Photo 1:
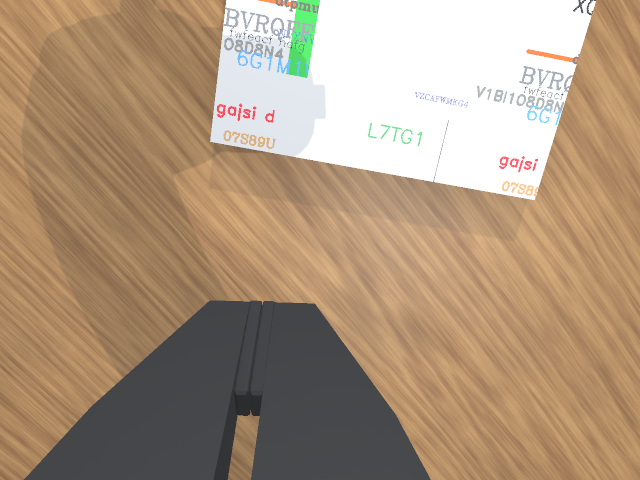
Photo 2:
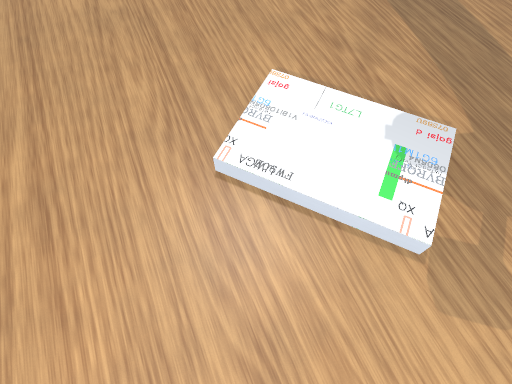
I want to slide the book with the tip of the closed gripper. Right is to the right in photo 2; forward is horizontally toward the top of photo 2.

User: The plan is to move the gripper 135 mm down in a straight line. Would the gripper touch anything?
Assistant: No
